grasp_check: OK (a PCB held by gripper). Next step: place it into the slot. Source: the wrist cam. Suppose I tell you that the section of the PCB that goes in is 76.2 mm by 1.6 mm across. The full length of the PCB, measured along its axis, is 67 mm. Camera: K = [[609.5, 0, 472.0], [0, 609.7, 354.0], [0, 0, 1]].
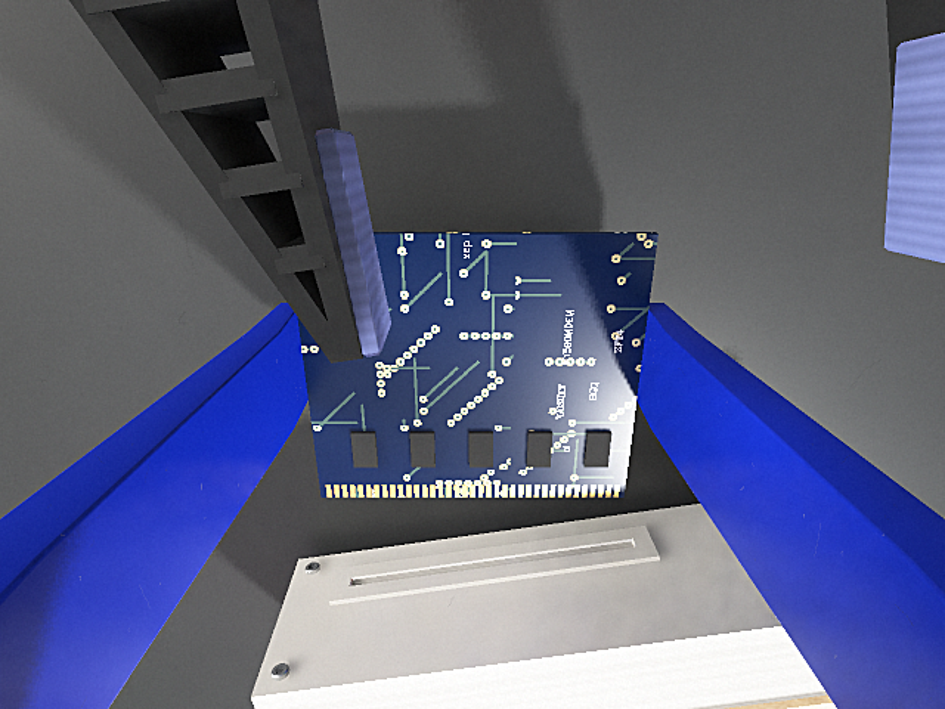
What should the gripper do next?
Swing the PCB's back end 8° to the left and 4° away from the viewer, pivoting on its leading end. Twist it 2° anticlockwise, as seen from its back end. Move the PCB 2 mm to the right and 2 mm away from the viewer. Then guide it straight in.
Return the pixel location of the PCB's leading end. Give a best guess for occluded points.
(472, 496)
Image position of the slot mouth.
(491, 562)
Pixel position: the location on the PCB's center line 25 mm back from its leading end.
(472, 410)
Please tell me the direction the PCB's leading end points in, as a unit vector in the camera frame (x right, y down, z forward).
[0.00, 0.90, 0.43]
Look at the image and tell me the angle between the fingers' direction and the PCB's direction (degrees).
90°
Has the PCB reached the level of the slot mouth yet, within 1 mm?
no
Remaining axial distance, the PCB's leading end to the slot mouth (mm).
24 mm
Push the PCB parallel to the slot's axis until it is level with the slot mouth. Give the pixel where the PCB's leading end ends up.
(485, 570)
